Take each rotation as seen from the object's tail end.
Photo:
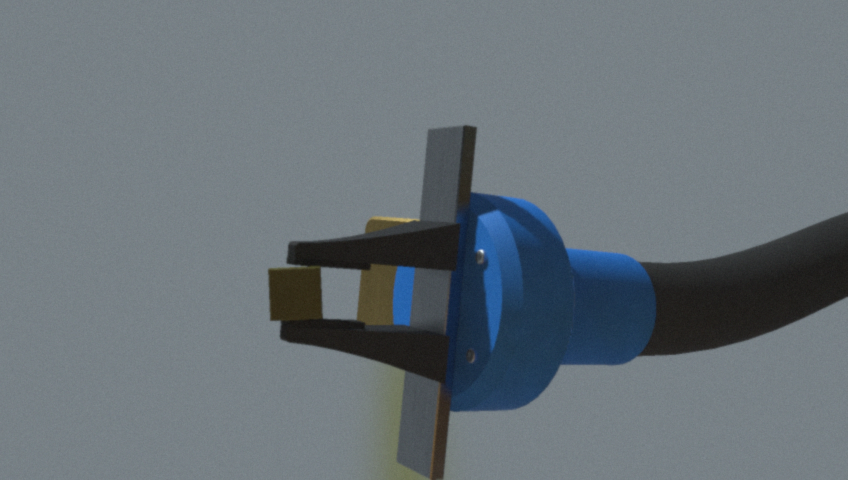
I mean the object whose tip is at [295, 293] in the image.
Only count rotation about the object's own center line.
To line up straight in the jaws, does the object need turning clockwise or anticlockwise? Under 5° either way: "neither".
anticlockwise

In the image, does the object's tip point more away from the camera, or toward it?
toward
